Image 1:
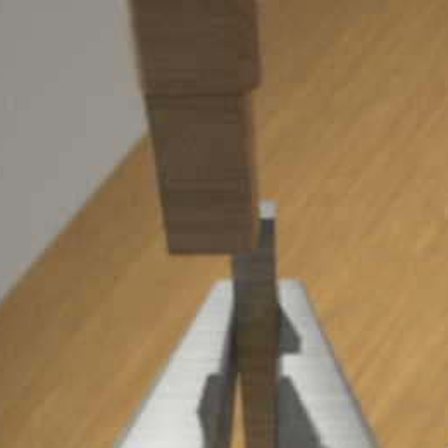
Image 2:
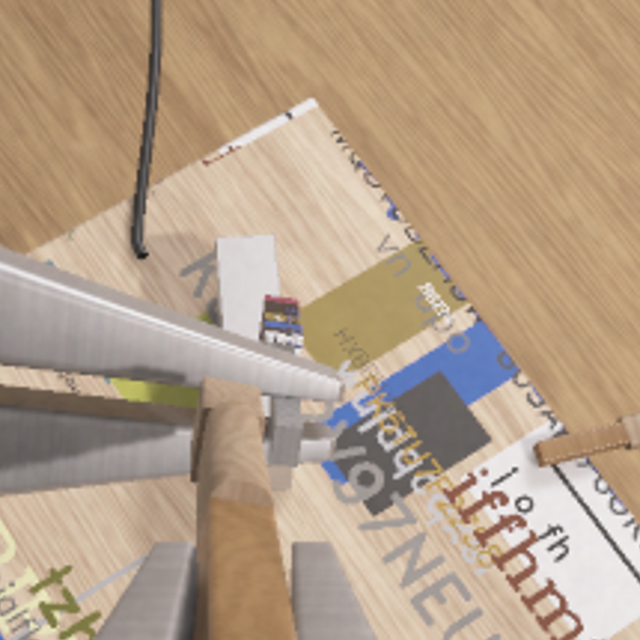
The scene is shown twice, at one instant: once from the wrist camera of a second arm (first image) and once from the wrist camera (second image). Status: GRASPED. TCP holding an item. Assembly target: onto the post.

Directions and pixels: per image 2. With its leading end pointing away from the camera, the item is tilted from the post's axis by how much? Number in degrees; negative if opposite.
1

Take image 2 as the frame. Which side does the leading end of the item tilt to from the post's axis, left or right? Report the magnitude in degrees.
left, 3°

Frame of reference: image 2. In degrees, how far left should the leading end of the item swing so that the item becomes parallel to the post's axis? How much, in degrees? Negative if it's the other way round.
-3

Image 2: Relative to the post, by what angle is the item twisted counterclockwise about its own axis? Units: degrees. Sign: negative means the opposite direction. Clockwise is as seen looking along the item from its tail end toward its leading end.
-3

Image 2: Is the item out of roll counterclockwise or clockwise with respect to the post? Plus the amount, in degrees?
clockwise, 3°

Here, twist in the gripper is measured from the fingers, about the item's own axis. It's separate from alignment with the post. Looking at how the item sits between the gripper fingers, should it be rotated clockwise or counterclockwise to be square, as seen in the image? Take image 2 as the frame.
Counterclockwise

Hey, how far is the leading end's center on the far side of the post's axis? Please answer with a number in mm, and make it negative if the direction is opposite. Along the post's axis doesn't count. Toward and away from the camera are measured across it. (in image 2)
-5.4

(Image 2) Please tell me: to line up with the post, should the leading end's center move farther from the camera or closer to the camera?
farther

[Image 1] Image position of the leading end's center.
(215,238)

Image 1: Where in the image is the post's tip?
(251,209)

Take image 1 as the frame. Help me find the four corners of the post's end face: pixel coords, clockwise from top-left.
(229,202), (274,201), (274,217), (227,218)

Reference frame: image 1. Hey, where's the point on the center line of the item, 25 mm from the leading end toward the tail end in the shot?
(194,43)

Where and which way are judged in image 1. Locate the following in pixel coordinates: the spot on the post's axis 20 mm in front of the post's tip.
(244,74)

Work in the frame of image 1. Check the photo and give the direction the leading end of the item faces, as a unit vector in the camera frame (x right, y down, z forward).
[0.04, 0.83, 0.56]

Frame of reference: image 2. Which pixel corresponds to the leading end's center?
(225,415)

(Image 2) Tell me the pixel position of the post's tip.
(286,446)

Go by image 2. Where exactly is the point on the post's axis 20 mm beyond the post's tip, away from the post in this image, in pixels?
(288,485)

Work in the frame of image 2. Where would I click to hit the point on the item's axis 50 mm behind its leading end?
(232,518)

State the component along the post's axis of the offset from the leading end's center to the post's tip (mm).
1.8 mm

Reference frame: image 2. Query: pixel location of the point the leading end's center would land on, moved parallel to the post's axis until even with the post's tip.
(225,412)

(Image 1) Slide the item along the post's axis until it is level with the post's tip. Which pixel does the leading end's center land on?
(216,249)
